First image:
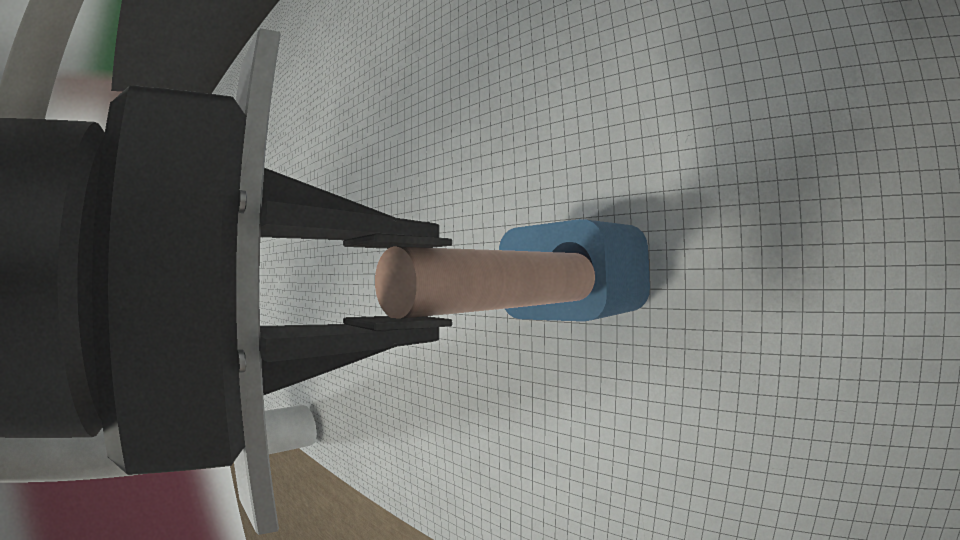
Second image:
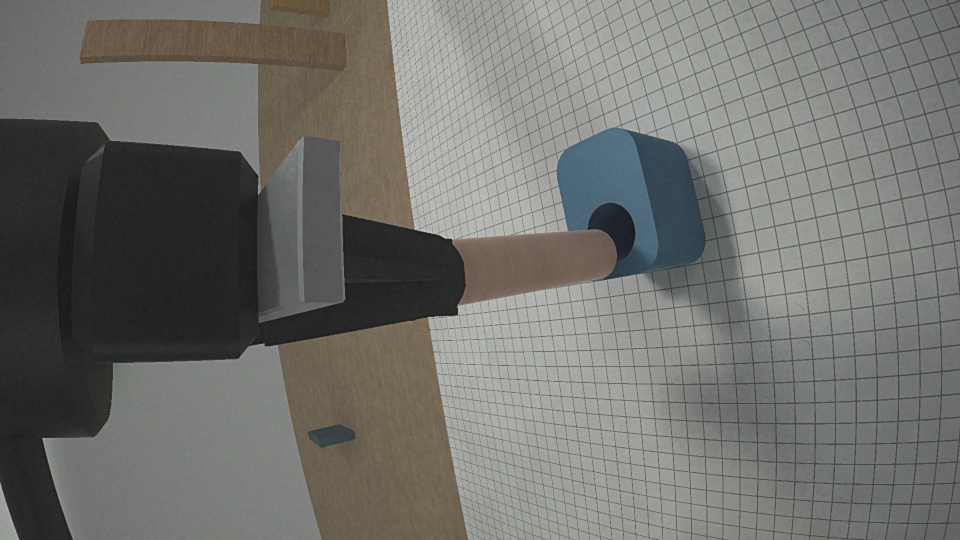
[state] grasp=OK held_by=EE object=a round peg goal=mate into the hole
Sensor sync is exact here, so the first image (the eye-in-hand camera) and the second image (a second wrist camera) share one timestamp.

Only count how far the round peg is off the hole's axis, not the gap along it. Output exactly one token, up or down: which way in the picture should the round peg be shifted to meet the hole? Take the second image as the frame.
up
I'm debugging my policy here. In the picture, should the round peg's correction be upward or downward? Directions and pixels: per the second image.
Upward
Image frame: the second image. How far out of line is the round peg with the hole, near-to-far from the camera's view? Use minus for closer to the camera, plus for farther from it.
+2 mm
